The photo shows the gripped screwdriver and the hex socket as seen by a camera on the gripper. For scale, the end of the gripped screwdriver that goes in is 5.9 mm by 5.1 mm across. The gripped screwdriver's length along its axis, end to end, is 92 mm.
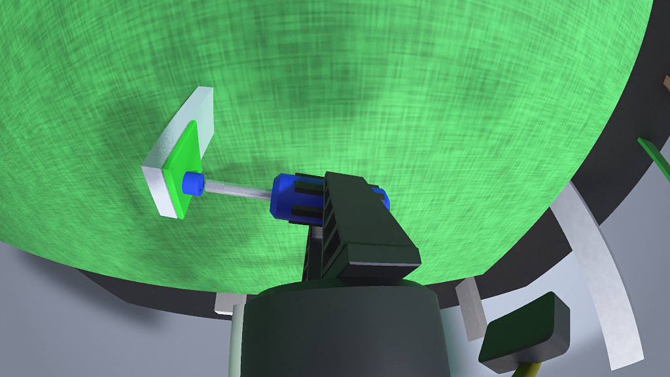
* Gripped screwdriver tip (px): [205, 185]
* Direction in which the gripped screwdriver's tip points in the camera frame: [-0.96, -0.14, -0.23]
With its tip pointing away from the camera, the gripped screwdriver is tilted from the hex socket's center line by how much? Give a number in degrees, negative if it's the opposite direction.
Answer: 0
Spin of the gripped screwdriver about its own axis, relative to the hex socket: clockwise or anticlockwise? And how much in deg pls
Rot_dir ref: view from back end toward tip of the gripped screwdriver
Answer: Hard to tell from this view: somewhere between 7° clockwise and 32° anticlockwise. I'd look again from closer, or from another side.
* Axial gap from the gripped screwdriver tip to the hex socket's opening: 2 mm
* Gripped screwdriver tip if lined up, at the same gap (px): [204, 185]
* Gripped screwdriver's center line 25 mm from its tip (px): [254, 192]
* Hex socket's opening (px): [201, 184]
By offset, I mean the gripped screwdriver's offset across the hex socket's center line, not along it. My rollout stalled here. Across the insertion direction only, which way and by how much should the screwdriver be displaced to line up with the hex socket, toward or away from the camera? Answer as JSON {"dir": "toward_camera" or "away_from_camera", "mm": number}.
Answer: {"dir": "toward_camera", "mm": 3}
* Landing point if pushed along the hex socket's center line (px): [202, 184]
